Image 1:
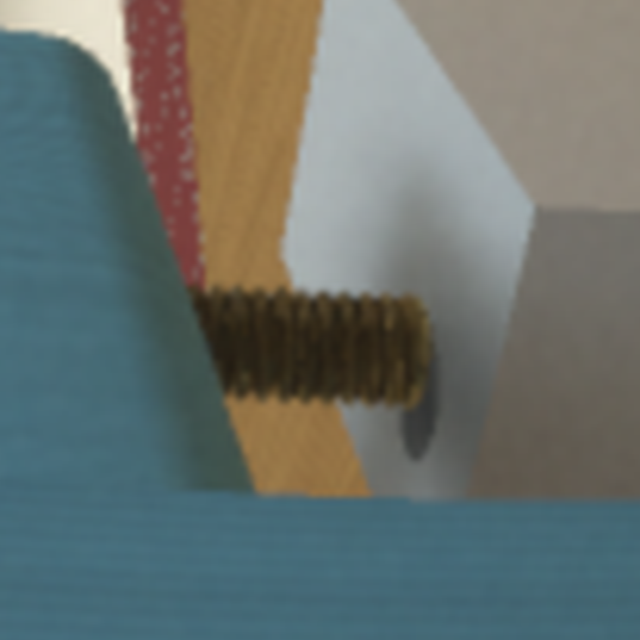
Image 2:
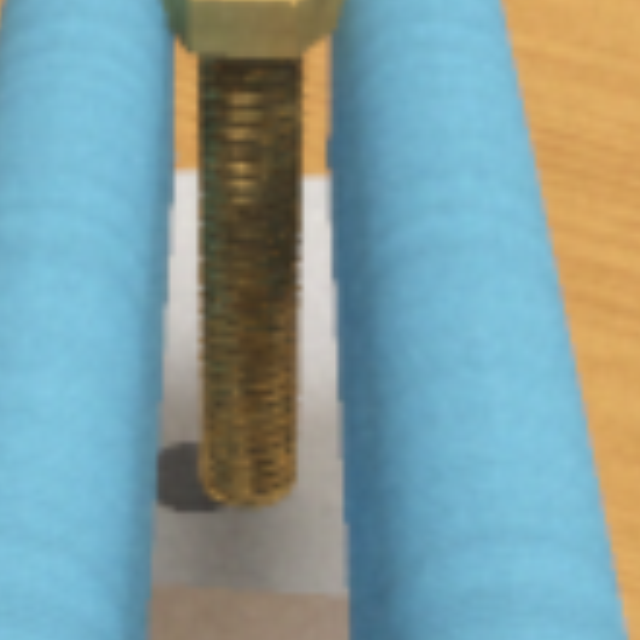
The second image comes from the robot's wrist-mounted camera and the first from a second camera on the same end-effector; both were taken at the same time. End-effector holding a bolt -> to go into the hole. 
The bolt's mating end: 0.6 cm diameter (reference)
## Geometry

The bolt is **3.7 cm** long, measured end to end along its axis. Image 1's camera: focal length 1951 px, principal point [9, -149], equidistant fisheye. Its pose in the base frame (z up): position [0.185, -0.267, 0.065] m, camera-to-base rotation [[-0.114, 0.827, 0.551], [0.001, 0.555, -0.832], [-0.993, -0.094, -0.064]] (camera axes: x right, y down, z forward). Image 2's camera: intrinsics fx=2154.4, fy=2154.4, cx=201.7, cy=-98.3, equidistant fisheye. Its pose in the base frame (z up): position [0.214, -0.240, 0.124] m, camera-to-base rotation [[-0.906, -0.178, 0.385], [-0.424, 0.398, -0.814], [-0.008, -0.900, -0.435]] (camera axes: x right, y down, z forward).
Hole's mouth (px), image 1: [418, 396]
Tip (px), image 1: [415, 352]
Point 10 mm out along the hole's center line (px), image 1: [230, 388]
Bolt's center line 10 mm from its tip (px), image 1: [221, 342]
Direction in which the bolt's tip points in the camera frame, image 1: [0.99, 0.09, 0.06]
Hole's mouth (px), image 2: [196, 476]
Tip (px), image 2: [248, 479]
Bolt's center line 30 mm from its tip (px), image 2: [250, 57]
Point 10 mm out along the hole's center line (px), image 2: [195, 350]
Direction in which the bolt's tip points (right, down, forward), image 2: [0.01, 0.90, 0.44]
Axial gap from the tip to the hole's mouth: 1 mm
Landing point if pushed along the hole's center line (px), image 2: [248, 494]
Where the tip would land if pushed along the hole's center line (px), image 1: [437, 353]
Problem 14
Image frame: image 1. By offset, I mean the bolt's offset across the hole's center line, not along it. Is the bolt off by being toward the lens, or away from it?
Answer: Toward the lens, 3 mm.
